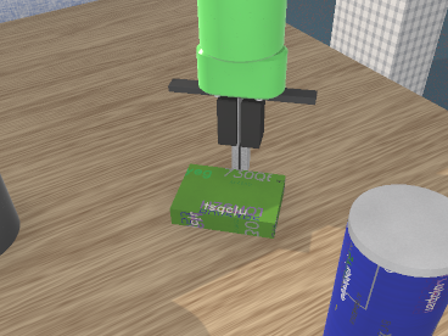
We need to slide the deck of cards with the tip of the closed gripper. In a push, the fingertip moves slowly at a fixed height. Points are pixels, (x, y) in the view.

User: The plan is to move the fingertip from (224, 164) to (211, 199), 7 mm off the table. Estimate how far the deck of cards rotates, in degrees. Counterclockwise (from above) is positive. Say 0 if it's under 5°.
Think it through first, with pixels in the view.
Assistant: In the view, it goes mostly down.
The center of mass is at (229, 199).
The push's line passes left of the center of mass.
Pushing down, left of the center of mass, turns it counterclockwise.
Answer: 23
